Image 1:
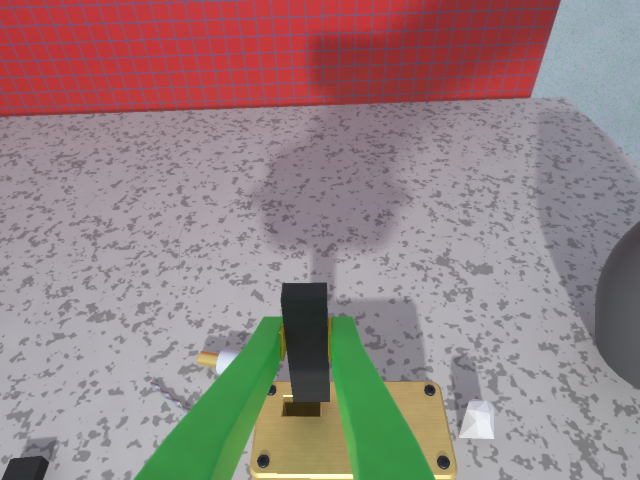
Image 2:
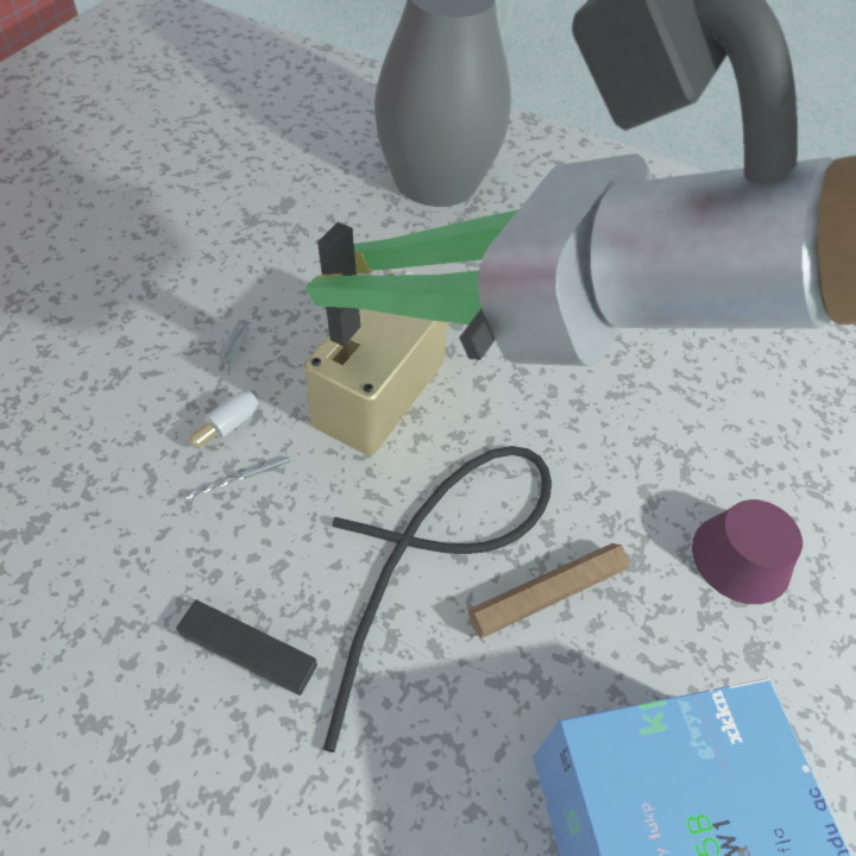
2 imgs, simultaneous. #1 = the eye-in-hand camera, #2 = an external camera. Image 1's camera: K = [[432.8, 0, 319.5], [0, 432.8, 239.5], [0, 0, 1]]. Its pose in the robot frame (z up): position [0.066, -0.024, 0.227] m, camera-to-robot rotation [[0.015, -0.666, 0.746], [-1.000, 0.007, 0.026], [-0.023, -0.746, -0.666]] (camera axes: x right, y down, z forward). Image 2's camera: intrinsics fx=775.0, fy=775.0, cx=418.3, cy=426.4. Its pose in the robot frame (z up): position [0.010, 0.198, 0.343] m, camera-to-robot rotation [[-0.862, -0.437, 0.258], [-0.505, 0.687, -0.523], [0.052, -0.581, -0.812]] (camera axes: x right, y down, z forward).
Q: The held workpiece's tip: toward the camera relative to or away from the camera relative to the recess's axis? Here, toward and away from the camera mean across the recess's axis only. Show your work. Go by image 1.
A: Image 1: leading end at (311, 394), recess at (301, 405)
Image 2: leading end at (345, 334), recess at (344, 350)
Let g be the gap along the axis, d the offset away from image 1's camera, and s the offset to the right in image 1
s ≈ 4.7 mm
In image 1 it looks 4.0 mm out along the axis: 0.46 g + 0.89 d - 0.02 s = 4.0
In image 2 it looks 7.8 mm out along the axis: 0.66 g + 0.36 d + 0.66 s = 7.8
Solving: g = 6.4 mm, d = 1.3 mm
Final answer: away
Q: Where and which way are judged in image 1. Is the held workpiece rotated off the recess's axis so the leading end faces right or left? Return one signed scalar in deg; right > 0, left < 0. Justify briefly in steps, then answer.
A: Leading end at (311, 394)
50 mm back along its center line: (306, 315)
If it were straight, that would be at (306, 321)
The difference has a component of 0.2 px left
At about 2.85 px/mm, that's 0.2 / 2.85 = 0.1 mm
Its upper end leans asin(0.1 / 50) = 0° that way
Final answer: 0
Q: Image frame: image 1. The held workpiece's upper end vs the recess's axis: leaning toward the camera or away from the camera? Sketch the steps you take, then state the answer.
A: Leading end at (311, 394)
50 mm back along its center line: (306, 315)
If it were straight, that would be at (306, 321)
The difference has a component of 6.1 px away from the camera
At about 2.27 px/mm, that's 6.1 / 2.27 = 2.7 mm
Its upper end leans asin(2.7 / 50) = 3° that way, so its leading end points toward the camera
Final answer: away
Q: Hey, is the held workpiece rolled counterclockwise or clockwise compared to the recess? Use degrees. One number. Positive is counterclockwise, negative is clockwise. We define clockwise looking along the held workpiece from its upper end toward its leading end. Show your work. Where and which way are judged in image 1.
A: Across its leading end, its midline runs from (295, 394) to (328, 394)
Matched to the recess, that would run from (295, 394) to (328, 394)
So it's rolled about 0°
Final answer: 0
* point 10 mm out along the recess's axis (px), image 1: (300, 393)
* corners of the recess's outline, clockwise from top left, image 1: (283, 396), (320, 396), (320, 415), (282, 415)
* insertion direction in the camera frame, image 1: [0.02, 0.75, 0.67]
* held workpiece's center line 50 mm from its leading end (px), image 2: (337, 256)
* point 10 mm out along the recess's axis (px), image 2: (343, 336)
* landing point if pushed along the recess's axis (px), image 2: (346, 343)
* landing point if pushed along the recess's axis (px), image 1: (312, 401)
